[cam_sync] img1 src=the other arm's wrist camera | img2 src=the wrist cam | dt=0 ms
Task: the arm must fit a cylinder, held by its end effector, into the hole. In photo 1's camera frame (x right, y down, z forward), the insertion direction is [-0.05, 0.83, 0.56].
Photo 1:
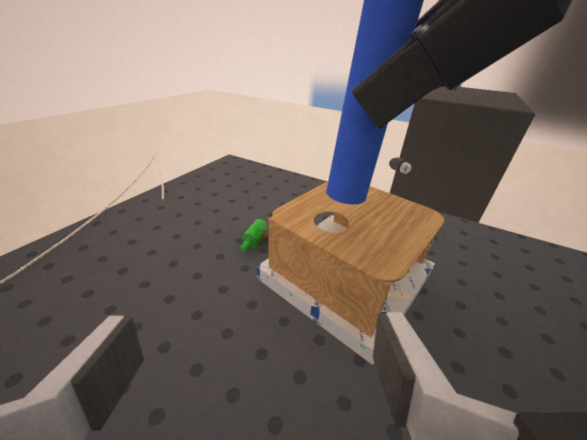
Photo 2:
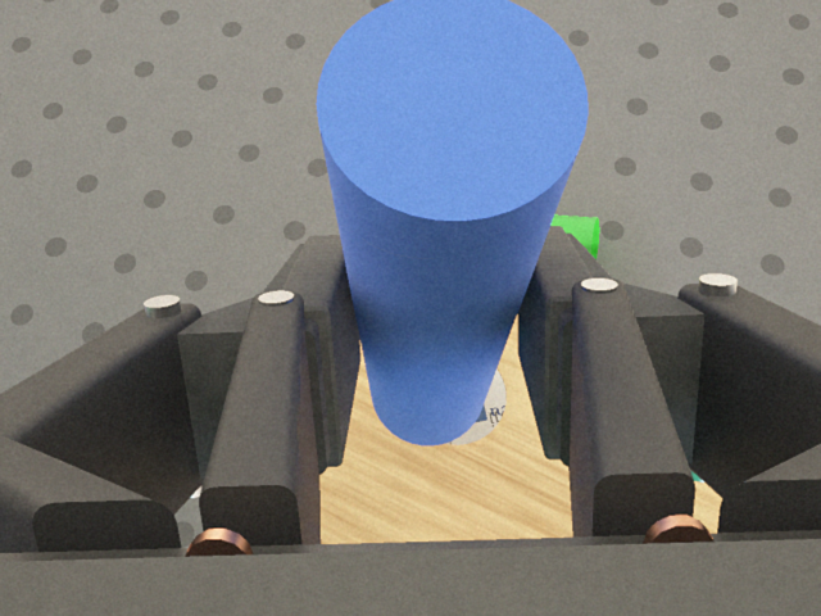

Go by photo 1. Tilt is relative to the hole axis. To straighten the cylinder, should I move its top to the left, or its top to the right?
Top to the left
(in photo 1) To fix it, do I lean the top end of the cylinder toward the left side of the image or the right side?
Left side
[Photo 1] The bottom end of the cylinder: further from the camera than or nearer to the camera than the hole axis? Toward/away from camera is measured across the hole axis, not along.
Nearer
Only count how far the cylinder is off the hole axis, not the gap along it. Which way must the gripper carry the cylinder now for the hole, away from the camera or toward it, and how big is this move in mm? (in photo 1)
Away from the camera, 7.4 mm.
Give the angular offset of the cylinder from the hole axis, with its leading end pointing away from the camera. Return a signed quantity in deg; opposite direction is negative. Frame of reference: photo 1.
-2
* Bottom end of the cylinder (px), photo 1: (345, 194)
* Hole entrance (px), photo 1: (331, 220)
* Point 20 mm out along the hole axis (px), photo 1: (335, 198)
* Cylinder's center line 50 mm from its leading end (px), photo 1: (363, 121)
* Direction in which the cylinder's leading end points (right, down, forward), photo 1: [-0.11, 0.84, 0.54]
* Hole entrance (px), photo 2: (455, 393)
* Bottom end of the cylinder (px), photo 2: (428, 388)
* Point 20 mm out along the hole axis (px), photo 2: (456, 371)
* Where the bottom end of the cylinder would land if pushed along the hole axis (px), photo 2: (430, 419)
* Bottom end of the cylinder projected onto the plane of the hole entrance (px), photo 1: (340, 227)
